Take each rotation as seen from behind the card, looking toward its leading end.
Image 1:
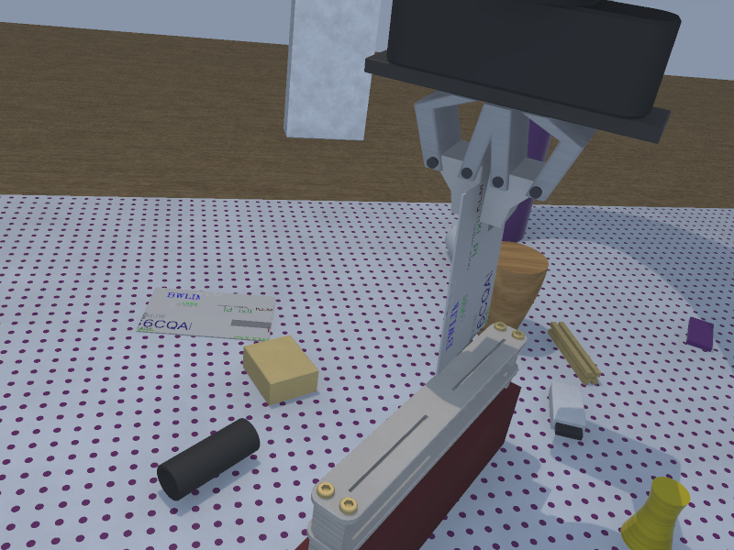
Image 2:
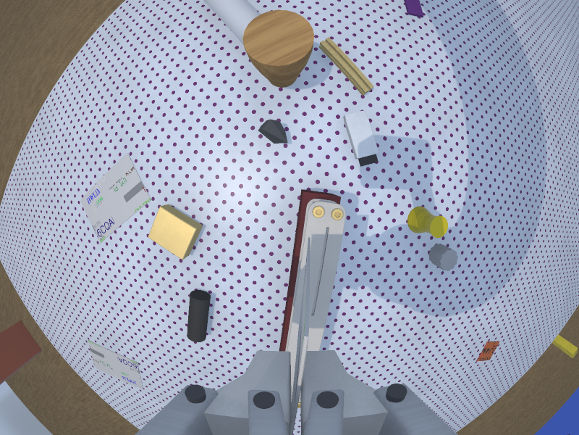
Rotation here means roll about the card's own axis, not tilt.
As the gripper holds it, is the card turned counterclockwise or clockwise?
clockwise

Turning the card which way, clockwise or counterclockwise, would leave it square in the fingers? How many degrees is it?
counterclockwise, 5°
